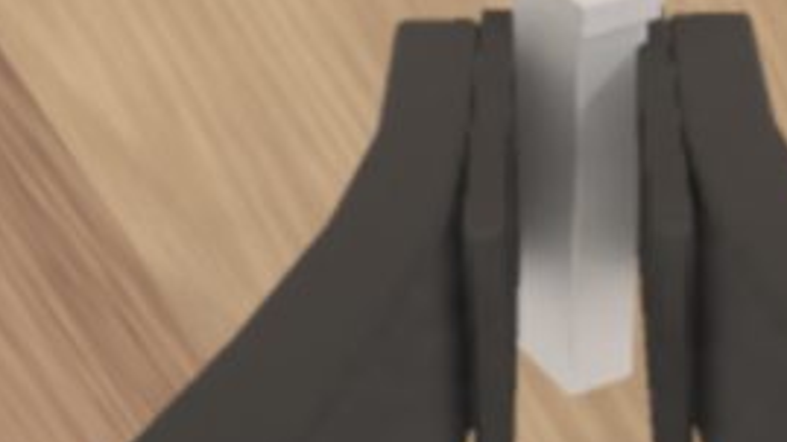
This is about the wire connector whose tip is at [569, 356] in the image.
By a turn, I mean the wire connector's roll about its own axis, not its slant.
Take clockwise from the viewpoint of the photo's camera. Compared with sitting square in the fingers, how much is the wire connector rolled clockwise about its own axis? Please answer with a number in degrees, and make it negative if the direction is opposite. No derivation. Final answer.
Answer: -32
